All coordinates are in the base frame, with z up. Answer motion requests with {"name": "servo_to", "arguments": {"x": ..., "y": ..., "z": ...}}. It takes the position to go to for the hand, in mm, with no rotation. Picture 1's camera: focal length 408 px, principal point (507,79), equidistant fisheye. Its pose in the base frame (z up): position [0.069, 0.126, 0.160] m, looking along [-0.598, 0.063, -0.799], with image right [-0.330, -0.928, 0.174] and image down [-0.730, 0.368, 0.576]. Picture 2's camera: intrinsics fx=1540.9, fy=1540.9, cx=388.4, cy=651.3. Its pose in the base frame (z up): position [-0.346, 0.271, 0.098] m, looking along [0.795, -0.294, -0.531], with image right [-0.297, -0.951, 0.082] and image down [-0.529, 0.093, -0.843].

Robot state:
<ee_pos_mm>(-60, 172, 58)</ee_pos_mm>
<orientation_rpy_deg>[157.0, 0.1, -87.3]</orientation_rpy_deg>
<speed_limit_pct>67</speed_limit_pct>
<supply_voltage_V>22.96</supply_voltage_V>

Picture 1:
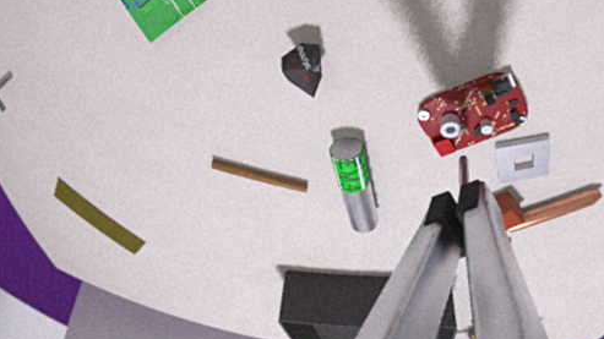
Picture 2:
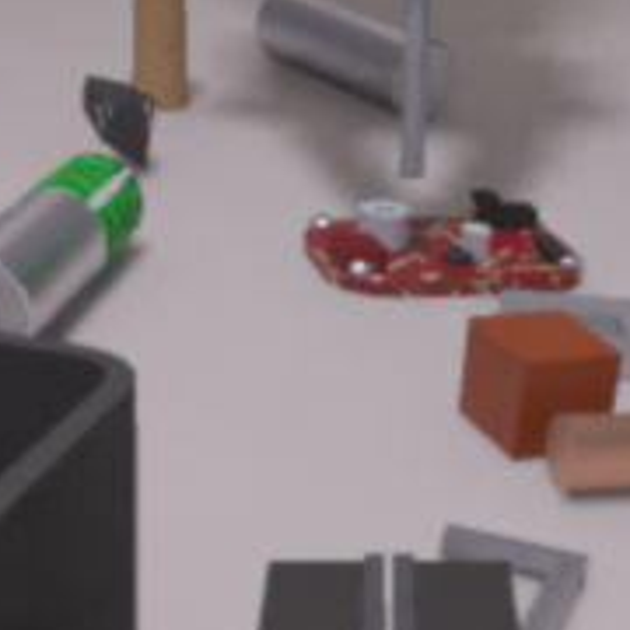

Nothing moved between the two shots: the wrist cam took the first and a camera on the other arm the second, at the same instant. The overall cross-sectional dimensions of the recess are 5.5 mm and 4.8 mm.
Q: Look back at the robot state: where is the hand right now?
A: (-60, 172, 58)
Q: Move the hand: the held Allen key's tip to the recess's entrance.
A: {"name": "servo_to", "arguments": {"x": -48, "y": 173, "z": 49}}
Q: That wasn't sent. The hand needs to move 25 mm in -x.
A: {"name": "servo_to", "arguments": {"x": -85, "y": 172, "z": 58}}
